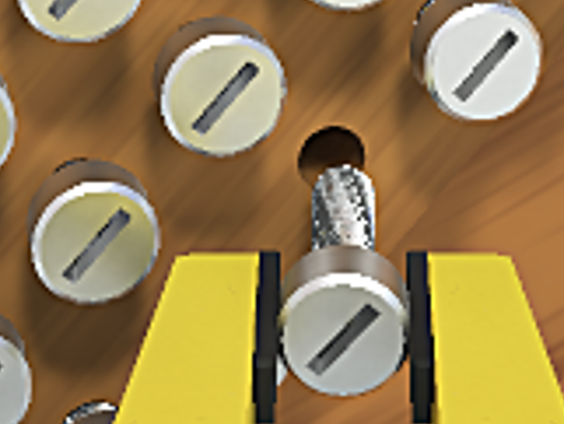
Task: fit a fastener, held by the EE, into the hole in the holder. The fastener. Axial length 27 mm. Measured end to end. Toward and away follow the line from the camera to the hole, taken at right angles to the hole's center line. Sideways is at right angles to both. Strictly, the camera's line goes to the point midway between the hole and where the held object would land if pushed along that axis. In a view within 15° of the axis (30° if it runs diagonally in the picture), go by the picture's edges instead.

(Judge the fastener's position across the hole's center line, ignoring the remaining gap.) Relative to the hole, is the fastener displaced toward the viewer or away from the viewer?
Away from the viewer
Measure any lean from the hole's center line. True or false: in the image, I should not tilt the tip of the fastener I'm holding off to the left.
False
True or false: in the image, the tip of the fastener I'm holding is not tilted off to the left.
True
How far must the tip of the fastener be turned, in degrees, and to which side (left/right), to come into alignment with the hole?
13.6 degrees, left
